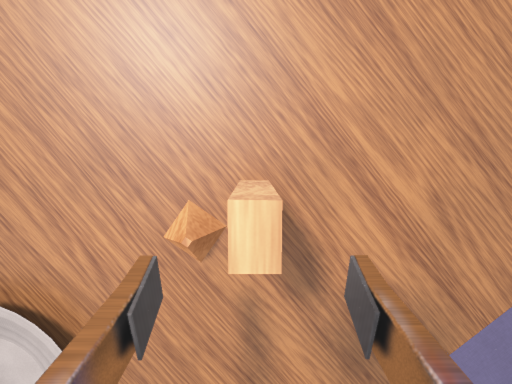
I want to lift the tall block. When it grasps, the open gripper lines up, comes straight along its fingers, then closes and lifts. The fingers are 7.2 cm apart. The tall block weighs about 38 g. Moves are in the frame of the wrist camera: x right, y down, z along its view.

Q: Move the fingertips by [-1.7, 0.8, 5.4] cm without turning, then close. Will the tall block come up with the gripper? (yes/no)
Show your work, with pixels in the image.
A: Open fingertips: [157, 266] and [288, 265]
Their height above the table: 5.5 cm
Way in: clear.
Between the pads: nothing. They close 0.6 cm to the side of it.
Answer: no

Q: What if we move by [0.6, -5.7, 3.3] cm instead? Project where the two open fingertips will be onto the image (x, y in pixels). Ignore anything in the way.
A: [191, 141] and [339, 141]

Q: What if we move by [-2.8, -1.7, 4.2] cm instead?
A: [128, 222] and [269, 222]
